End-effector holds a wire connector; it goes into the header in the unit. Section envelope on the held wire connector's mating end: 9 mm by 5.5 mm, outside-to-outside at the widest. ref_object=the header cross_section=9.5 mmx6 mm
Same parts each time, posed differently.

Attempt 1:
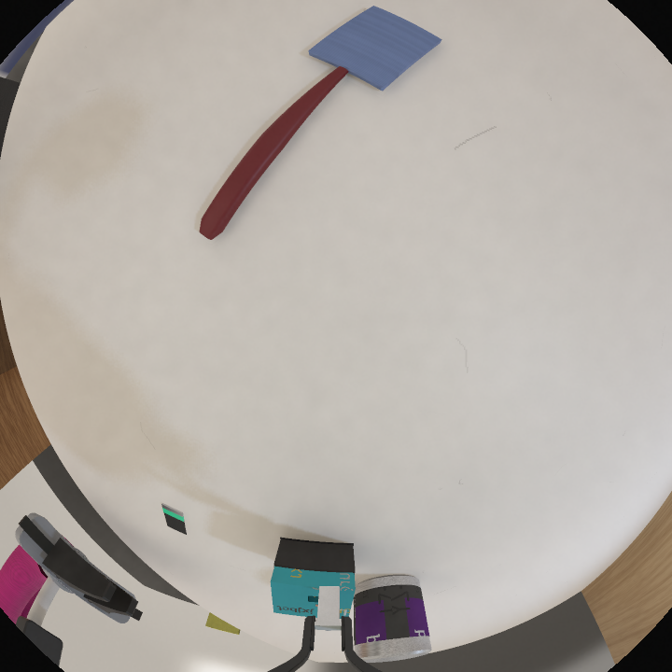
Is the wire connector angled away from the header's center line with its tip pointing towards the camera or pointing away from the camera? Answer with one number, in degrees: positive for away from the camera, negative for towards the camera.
-7

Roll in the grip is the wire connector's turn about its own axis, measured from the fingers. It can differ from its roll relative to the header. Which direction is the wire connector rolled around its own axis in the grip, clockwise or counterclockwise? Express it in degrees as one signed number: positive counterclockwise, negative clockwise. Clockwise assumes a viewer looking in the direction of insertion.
0

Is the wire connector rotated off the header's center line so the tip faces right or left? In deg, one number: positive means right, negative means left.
0

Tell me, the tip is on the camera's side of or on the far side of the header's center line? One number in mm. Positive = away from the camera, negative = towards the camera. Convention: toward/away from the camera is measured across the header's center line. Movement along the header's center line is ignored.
-12

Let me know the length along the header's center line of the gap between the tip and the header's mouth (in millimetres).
1 mm

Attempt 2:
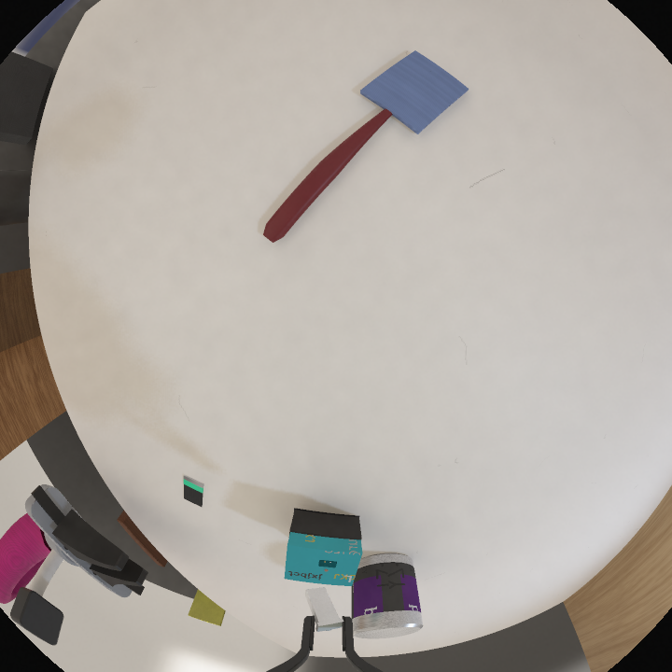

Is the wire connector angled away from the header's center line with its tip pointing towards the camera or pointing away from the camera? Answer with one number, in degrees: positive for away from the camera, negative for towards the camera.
-1

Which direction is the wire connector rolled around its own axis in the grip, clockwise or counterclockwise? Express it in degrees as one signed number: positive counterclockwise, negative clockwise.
-9

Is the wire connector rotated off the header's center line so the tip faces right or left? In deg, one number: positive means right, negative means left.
-20

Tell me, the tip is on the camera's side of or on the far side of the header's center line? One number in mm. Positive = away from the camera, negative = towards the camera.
-5

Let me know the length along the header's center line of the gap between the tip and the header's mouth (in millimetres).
24 mm

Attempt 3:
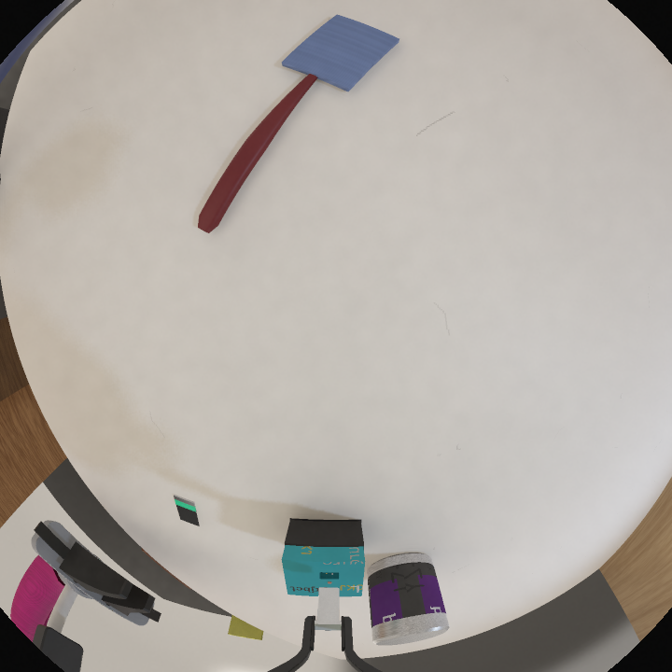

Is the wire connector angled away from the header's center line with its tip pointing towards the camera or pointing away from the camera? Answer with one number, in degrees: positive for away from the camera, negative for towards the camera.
0

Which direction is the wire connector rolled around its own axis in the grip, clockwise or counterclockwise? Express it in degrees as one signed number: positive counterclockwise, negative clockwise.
0

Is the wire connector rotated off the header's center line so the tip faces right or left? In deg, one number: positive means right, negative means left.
0

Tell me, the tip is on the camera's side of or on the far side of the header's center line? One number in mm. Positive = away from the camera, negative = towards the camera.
0

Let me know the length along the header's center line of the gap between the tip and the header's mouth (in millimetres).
10 mm

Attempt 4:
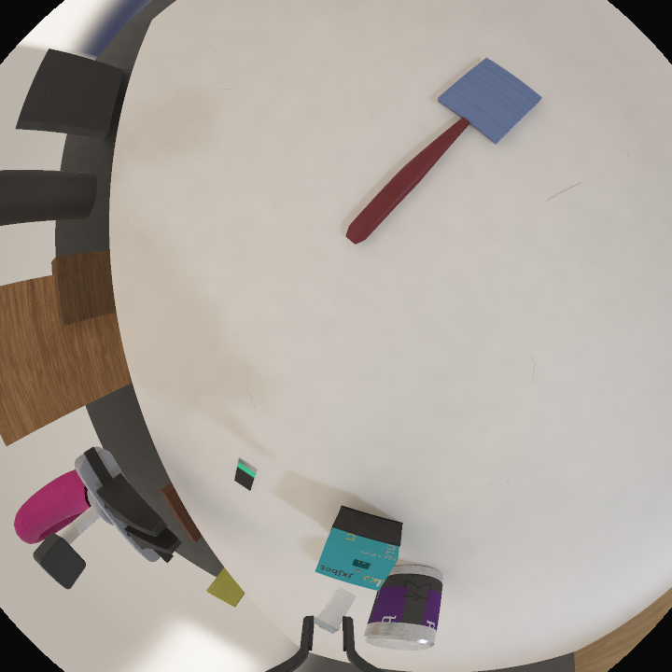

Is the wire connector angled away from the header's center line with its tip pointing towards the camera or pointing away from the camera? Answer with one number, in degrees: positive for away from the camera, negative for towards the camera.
1

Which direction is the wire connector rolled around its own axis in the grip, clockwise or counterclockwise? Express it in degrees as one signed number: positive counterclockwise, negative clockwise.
-27

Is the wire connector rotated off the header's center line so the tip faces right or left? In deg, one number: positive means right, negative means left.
10

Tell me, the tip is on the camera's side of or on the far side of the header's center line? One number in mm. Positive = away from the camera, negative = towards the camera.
-4

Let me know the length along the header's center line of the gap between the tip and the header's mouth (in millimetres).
26 mm

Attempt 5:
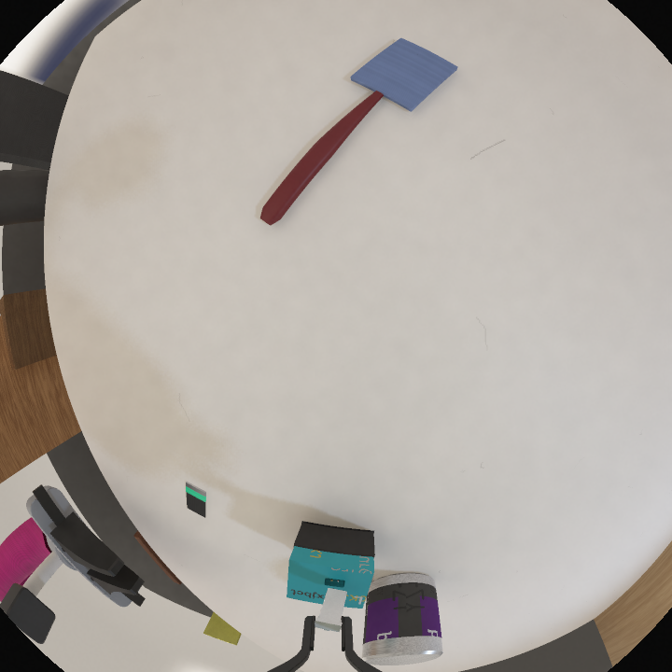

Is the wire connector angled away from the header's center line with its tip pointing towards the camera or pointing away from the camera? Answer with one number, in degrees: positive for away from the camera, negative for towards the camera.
0

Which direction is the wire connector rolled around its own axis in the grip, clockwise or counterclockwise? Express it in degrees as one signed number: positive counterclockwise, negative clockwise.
-8

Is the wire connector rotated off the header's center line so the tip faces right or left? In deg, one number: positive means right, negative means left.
5

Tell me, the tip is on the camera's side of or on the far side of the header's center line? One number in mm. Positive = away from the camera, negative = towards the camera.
2

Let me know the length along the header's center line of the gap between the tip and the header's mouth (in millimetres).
4 mm

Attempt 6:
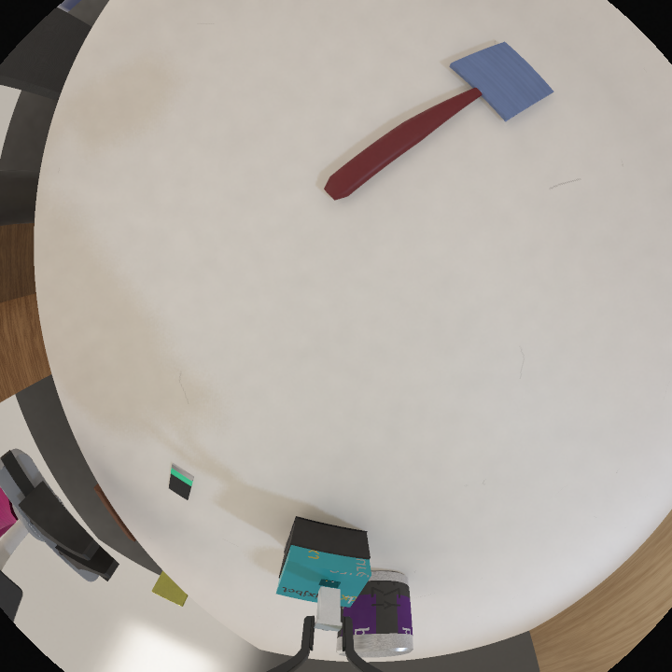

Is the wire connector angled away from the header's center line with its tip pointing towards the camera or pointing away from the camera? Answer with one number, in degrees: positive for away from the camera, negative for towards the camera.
0

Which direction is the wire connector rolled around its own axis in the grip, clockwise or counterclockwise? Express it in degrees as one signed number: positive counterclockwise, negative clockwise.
-16

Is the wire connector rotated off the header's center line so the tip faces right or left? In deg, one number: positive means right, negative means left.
0

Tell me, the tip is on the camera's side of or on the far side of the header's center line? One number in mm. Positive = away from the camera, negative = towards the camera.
0

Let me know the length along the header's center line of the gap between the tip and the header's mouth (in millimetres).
4 mm

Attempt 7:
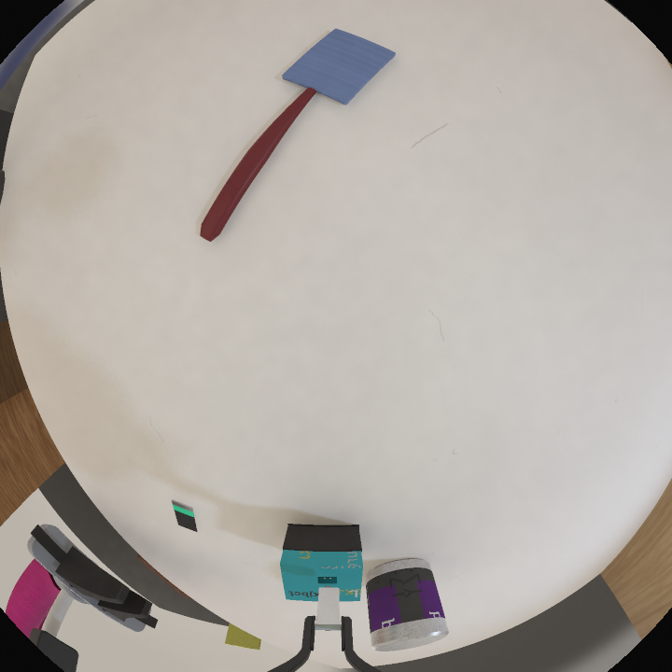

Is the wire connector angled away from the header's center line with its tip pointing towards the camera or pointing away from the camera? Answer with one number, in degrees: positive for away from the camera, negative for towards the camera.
-2

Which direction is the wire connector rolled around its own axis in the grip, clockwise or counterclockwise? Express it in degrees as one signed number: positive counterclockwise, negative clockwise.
0

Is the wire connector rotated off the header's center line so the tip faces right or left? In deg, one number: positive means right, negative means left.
1

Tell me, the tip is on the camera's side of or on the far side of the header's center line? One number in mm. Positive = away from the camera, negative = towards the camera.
-2

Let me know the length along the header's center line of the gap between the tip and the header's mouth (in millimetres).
9 mm

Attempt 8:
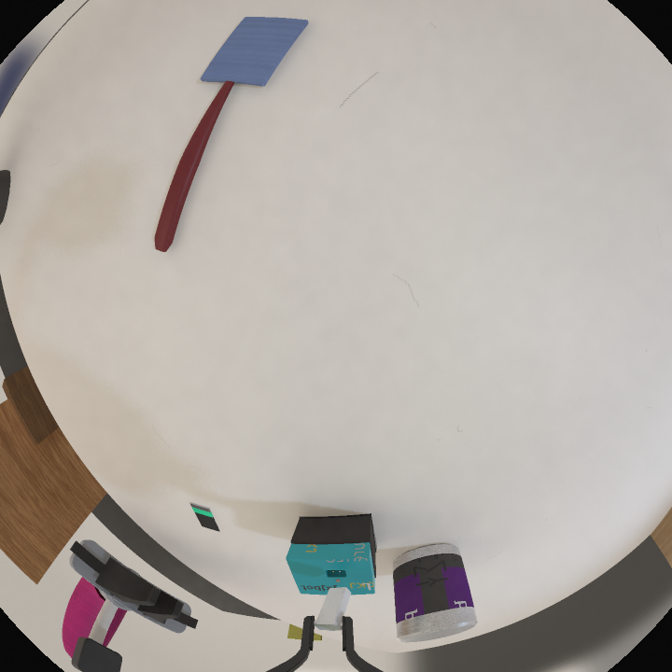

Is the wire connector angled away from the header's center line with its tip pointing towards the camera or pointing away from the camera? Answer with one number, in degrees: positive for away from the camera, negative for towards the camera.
-3

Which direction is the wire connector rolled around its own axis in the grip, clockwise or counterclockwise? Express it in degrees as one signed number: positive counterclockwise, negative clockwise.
29

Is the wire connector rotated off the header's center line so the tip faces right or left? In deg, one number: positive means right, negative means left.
8

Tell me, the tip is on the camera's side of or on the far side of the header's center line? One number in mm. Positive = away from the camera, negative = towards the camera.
3

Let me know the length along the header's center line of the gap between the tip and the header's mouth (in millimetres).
9 mm
